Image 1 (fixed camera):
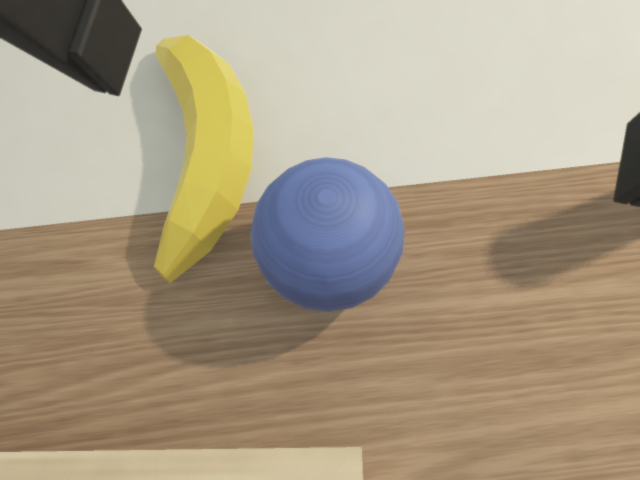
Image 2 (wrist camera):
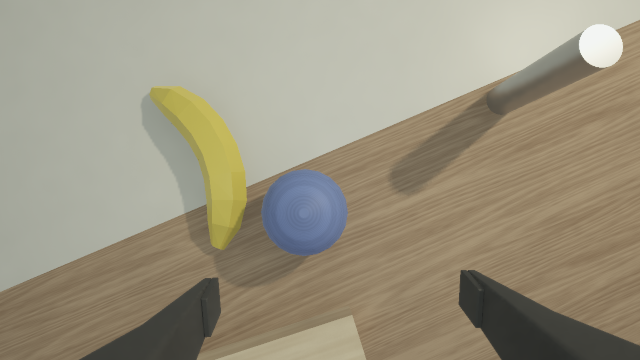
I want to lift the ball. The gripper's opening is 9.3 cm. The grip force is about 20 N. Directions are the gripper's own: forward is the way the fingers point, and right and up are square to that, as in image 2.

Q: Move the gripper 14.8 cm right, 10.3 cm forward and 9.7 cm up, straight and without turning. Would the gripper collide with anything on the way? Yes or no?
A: No
